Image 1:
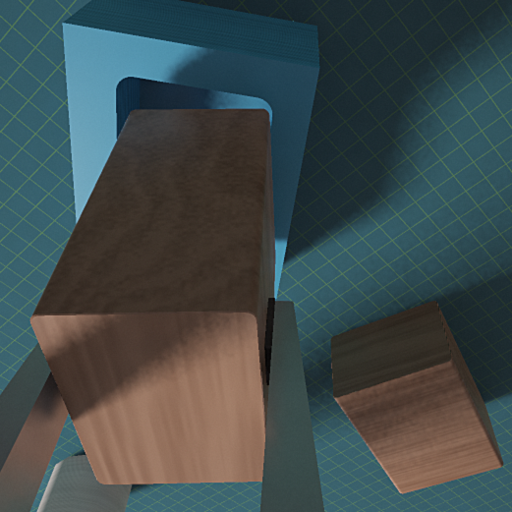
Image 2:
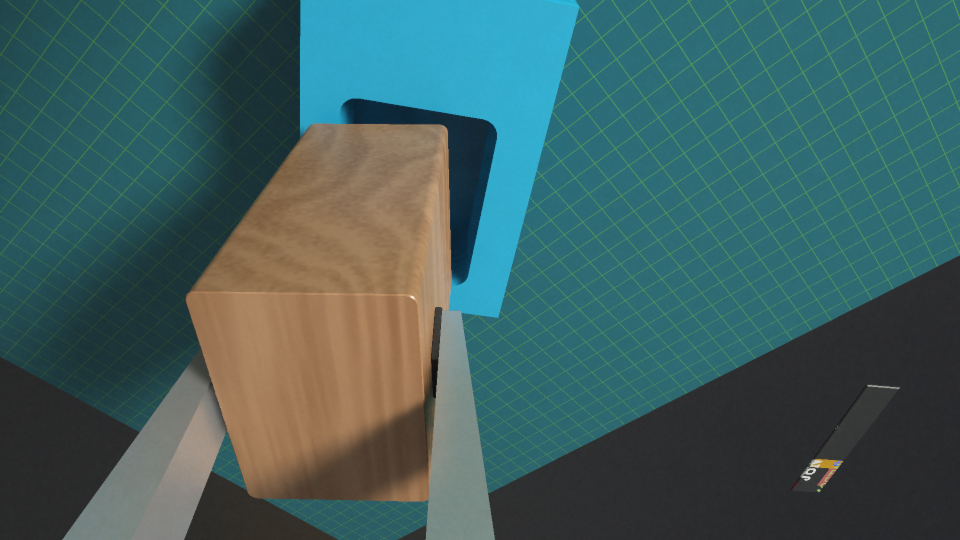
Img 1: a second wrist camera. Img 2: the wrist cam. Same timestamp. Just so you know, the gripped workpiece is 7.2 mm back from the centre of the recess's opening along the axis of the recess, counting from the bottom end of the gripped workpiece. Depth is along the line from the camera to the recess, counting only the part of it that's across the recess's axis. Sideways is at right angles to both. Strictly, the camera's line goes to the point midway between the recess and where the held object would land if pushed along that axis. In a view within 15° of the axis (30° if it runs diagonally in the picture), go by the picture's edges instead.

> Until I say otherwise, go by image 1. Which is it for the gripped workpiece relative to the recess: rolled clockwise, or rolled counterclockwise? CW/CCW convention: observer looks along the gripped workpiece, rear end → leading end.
counterclockwise
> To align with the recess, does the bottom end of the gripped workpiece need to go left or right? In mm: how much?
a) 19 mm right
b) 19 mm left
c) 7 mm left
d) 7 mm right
c
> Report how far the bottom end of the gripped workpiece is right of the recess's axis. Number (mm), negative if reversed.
+7
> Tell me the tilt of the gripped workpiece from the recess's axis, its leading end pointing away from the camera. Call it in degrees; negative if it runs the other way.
-2
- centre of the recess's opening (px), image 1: (190, 180)
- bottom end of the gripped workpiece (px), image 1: (209, 192)
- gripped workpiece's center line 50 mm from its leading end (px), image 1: (189, 291)
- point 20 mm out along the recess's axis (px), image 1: (180, 210)
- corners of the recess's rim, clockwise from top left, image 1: (115, 73), (275, 100), (250, 266), (118, 247)
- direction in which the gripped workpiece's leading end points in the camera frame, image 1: [-0.02, -0.64, 0.77]
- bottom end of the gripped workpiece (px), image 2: (385, 211)
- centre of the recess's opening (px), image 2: (409, 201)
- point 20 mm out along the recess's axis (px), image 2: (404, 233)
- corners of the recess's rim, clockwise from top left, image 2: (340, 95), (500, 122), (465, 287), (332, 269)
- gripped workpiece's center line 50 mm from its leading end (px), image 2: (356, 300)
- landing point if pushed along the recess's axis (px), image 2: (387, 200)
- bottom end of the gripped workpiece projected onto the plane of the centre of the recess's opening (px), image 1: (212, 181)
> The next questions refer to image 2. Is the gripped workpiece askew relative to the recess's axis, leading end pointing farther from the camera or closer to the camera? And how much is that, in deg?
farther, 3 degrees
